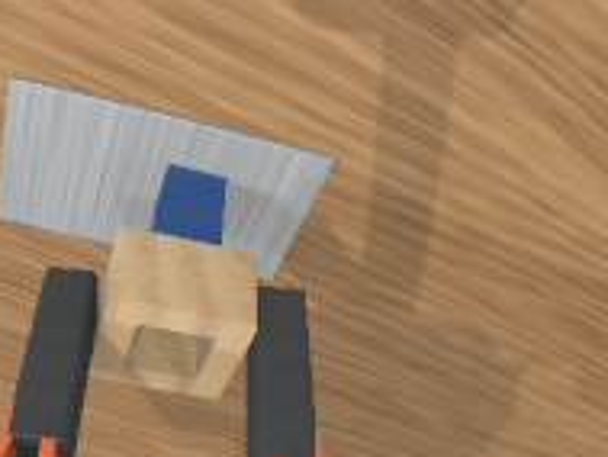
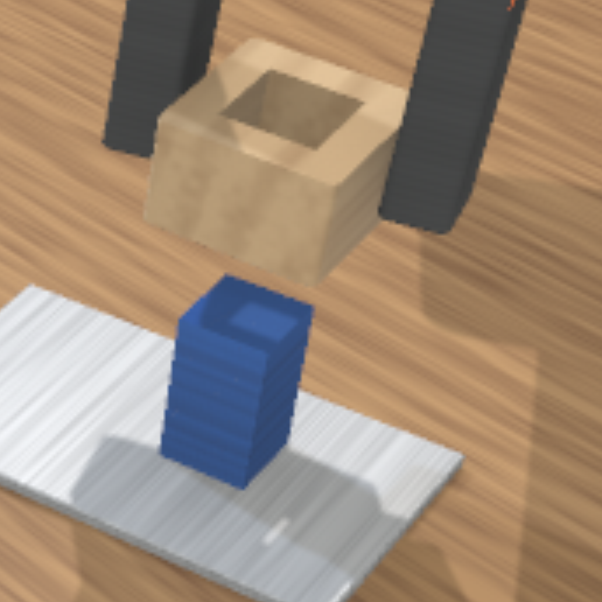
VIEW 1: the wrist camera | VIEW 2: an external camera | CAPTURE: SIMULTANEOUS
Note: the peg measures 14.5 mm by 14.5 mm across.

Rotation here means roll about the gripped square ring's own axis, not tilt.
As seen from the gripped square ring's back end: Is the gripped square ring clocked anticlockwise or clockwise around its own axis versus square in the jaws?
Clockwise

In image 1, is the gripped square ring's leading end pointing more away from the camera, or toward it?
Away

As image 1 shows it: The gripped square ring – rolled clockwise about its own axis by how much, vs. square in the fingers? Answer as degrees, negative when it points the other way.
10

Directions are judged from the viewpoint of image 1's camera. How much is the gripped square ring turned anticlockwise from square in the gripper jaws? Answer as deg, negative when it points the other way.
-10

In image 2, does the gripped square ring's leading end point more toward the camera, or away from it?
Away

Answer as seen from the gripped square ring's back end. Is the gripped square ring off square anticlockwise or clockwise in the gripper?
Clockwise
